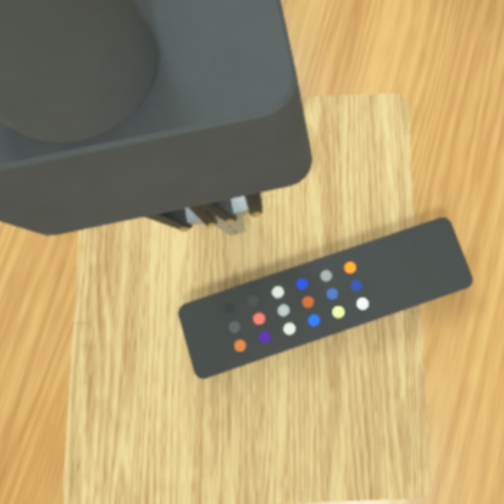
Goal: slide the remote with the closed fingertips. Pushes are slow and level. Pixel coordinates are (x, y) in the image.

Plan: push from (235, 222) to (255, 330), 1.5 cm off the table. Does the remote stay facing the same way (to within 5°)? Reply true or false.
false
